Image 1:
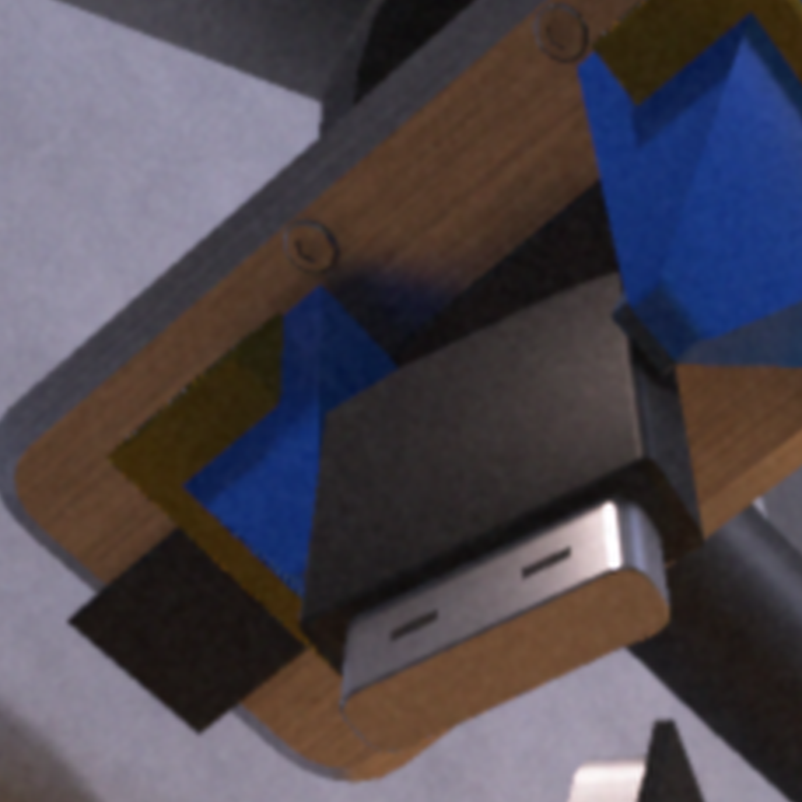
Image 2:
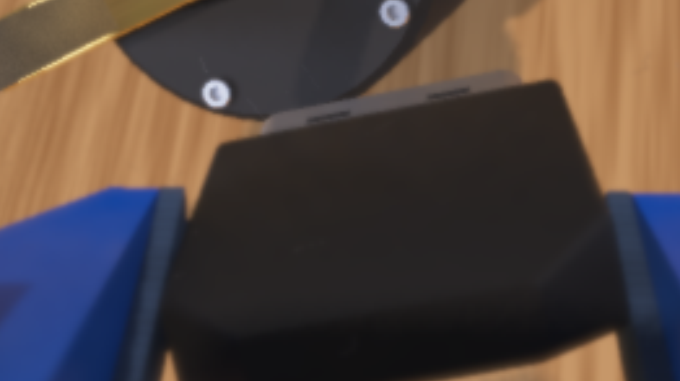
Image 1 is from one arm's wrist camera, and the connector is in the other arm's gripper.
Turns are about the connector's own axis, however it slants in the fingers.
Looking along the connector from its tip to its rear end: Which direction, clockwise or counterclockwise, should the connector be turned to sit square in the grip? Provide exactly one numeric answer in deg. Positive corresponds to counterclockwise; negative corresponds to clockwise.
12.0
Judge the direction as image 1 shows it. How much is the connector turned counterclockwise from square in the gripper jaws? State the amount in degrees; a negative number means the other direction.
-12.0
